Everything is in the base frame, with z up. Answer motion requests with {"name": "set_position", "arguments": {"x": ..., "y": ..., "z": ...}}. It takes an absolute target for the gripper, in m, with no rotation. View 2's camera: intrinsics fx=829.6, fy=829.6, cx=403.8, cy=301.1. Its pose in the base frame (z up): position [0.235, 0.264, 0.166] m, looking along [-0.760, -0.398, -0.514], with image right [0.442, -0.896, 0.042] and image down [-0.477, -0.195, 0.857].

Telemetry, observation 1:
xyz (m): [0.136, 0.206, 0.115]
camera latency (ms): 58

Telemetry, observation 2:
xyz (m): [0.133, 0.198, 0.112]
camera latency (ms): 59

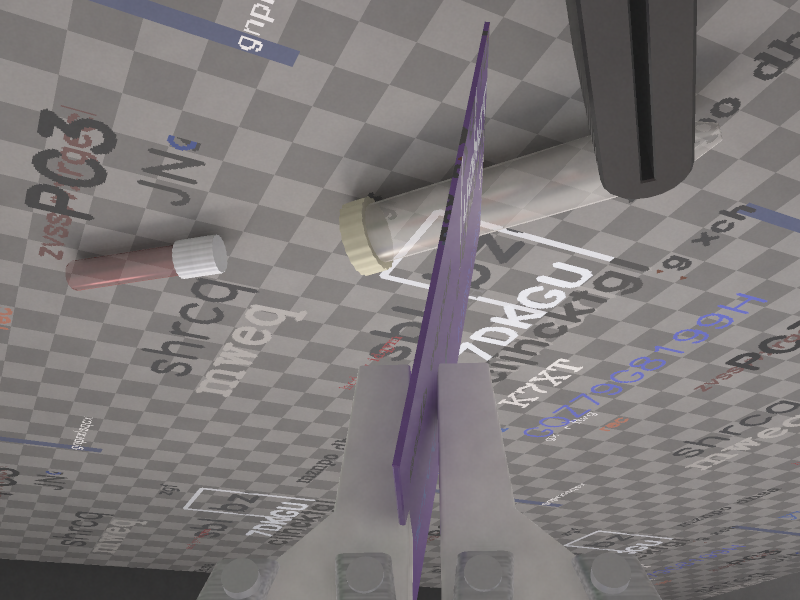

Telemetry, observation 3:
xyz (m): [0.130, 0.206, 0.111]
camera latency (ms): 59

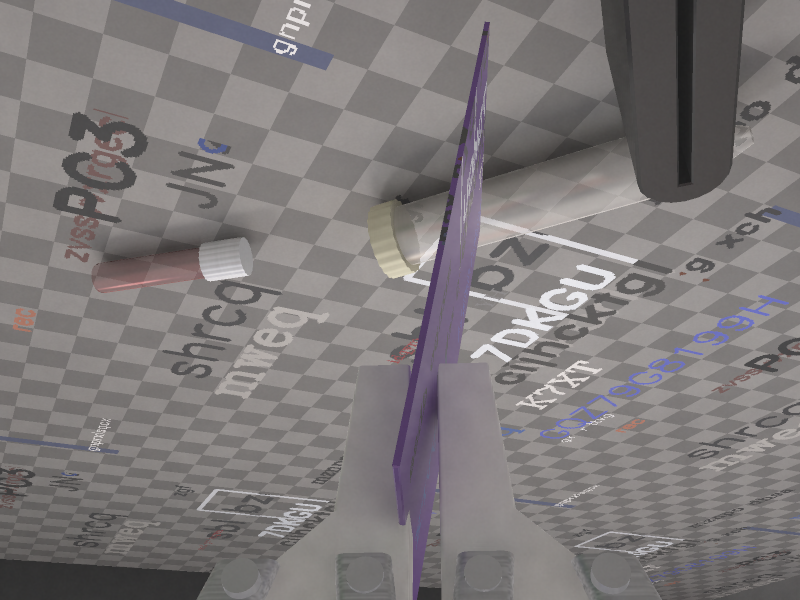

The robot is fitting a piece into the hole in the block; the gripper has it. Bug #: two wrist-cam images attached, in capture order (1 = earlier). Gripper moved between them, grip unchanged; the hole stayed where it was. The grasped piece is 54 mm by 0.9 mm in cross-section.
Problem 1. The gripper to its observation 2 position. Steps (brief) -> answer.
Now at [0.130, 0.206, 0.111]
Move by [0.003, -0.008, 0.001]
x: 0.130 + 0.003 = 0.133
y: 0.206 - 0.008 = 0.198
z: 0.111 + 0.001 = 0.112
Answer: {"name": "set_position", "arguments": {"x": 0.133, "y": 0.198, "z": 0.112}}
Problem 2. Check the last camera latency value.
59 ms
